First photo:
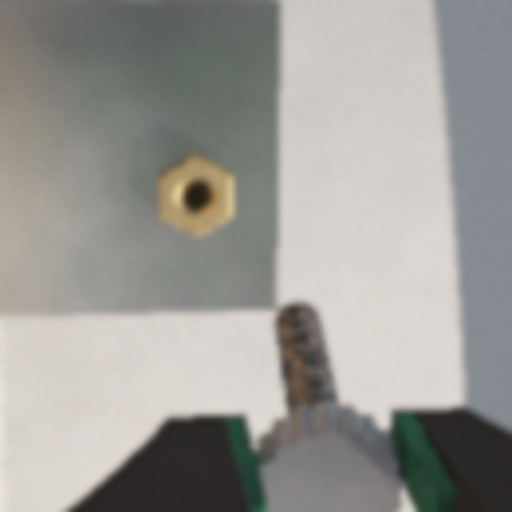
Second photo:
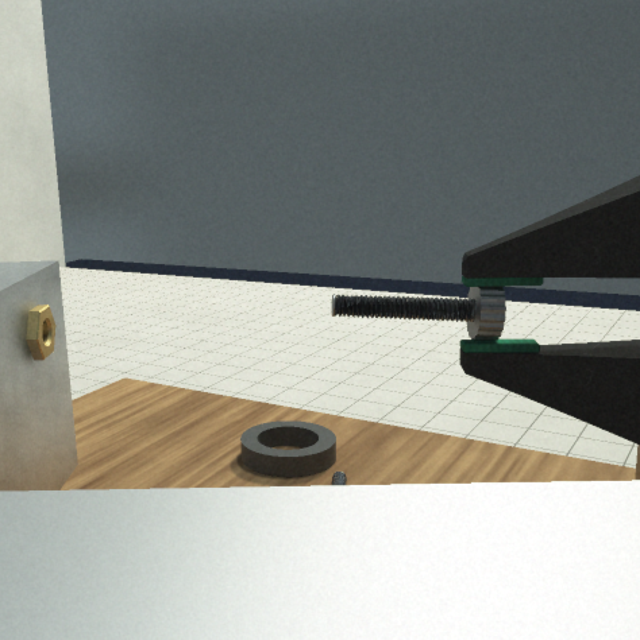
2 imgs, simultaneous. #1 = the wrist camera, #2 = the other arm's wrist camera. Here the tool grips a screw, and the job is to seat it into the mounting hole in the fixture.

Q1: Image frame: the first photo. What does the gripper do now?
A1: Tilt the screw's tail end 5° to the right, pivoting on its tip. Move the screw 9 mm to the left and 3 mm away from the viewer. Then slide it straight in.
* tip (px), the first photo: (297, 321)
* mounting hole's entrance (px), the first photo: (196, 197)
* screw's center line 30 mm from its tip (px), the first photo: (319, 446)
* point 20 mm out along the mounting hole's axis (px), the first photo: (204, 228)
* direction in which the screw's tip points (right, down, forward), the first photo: [0.07, -0.40, 0.91]
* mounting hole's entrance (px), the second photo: (47, 332)
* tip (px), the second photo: (332, 305)
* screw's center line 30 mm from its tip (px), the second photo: (457, 309)
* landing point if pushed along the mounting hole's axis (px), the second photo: (37, 311)
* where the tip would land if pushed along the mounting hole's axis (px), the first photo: (235, 167)
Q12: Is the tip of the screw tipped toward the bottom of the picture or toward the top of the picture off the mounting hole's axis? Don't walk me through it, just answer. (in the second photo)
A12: up
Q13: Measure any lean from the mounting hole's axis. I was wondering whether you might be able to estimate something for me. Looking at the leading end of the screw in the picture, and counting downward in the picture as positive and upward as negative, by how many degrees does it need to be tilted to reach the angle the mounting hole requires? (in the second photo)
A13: +3°
